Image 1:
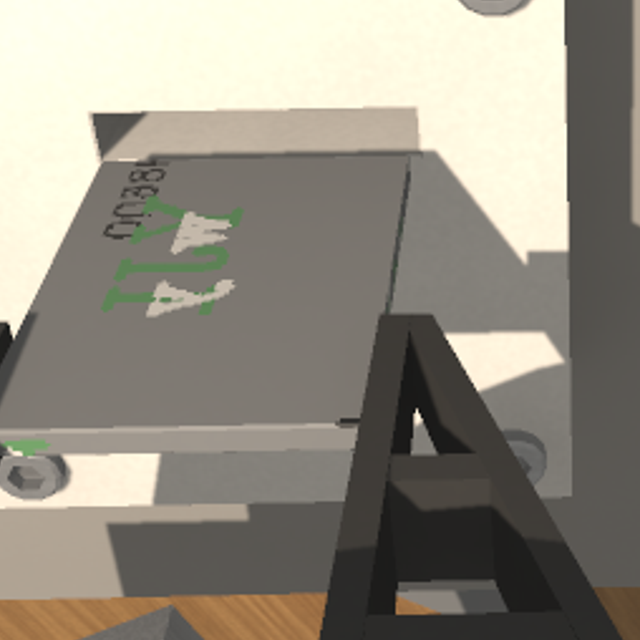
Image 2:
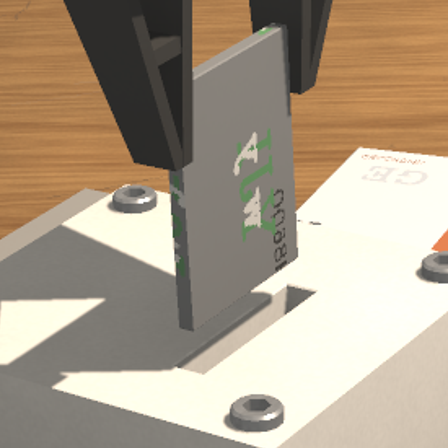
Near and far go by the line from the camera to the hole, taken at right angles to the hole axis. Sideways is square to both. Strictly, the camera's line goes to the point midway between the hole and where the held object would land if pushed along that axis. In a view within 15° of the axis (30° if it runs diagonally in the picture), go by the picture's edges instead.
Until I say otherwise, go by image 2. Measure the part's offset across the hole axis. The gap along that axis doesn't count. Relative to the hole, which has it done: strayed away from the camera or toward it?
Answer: toward

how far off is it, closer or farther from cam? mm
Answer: closer, 1 mm
